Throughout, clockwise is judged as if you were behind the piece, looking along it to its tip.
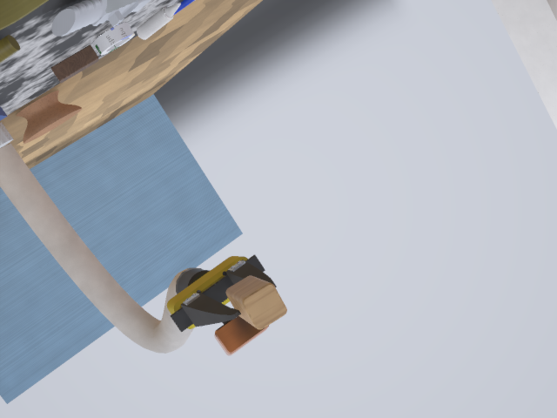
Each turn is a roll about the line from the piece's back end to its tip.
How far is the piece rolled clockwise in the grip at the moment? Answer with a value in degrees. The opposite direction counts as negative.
-4
